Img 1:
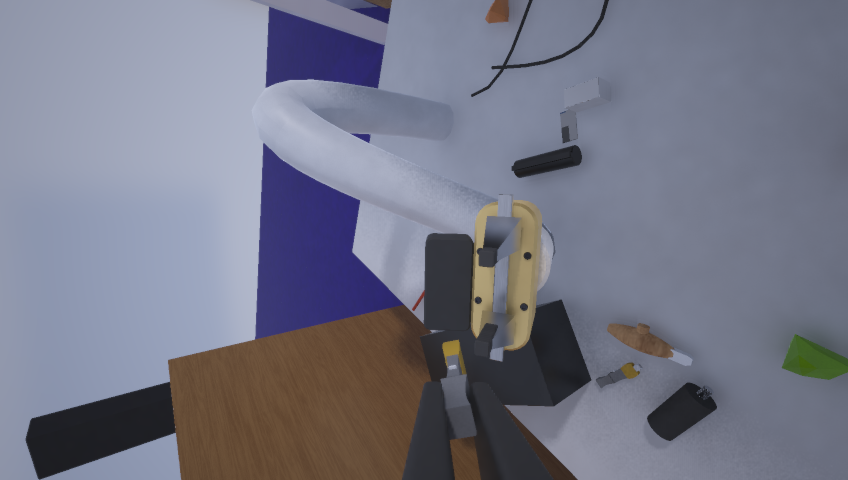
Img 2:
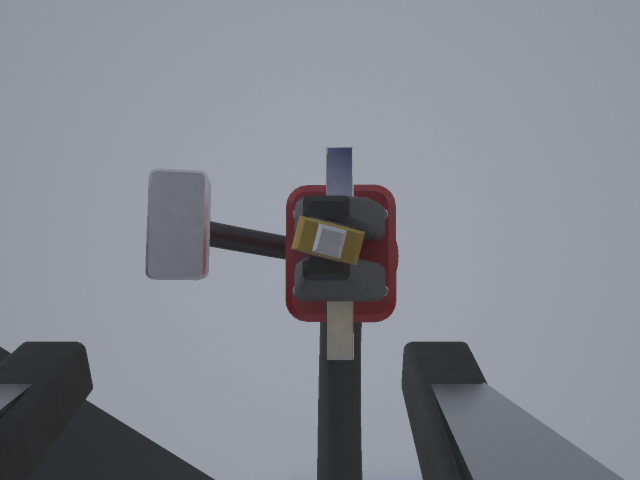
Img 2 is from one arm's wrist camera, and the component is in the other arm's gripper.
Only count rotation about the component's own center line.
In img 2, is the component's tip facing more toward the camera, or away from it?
Toward
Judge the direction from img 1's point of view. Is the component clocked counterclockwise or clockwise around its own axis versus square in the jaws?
Counterclockwise
